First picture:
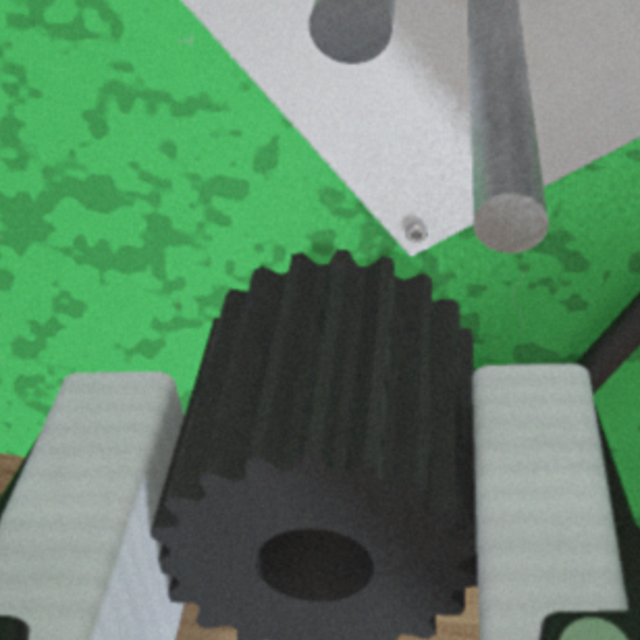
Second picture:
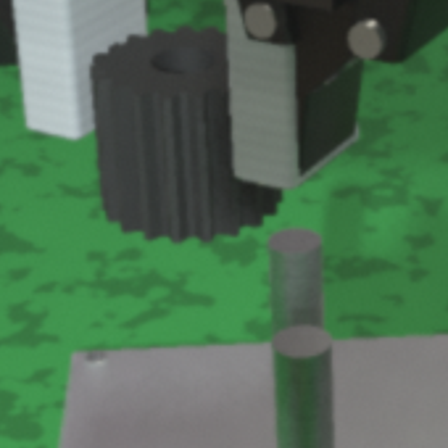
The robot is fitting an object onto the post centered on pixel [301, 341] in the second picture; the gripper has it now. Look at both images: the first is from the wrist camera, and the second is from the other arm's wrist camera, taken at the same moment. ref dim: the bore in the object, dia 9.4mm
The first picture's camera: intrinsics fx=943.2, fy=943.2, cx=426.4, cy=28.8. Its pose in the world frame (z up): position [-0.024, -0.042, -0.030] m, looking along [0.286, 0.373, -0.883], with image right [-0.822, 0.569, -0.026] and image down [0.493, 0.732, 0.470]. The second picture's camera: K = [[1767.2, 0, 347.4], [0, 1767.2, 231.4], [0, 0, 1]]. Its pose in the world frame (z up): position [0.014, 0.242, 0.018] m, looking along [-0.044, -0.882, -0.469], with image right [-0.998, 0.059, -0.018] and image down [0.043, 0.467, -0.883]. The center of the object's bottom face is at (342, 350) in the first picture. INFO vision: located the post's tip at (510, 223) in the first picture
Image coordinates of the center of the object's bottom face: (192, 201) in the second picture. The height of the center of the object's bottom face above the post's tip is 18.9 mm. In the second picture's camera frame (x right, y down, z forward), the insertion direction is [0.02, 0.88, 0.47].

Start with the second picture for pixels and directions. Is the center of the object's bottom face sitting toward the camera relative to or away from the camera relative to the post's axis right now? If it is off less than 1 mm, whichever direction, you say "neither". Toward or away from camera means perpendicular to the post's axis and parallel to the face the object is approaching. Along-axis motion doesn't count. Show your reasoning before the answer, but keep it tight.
The second picture: leading end at (192, 201), post at (301, 341)
The first picture: leading end at (342, 350), post at (510, 223)
Let g be the gap along the axis, d the offset away from the second picture's camera, and s the offset to the right in the second picture
s ≈ -14.8 mm
In the second picture it looks 20.9 mm out along the axis: 0.85 g + 0.52 d + 0.02 s = 20.9
In the first picture it looks 11.3 mm out along the axis: 0.64 g - 0.67 d - 0.38 s = 11.3
Solving: g = 19.0 mm, d = 9.7 mm
=> away
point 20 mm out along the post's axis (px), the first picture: (521, 357)
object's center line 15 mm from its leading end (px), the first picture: (325, 485)
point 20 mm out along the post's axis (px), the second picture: (297, 219)
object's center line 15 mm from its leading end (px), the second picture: (186, 106)
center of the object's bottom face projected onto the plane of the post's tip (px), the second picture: (200, 313)
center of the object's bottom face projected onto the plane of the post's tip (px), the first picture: (359, 226)
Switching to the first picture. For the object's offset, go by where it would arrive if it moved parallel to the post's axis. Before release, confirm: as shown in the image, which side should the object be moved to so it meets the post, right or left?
Right
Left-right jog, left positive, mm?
-17.7 mm
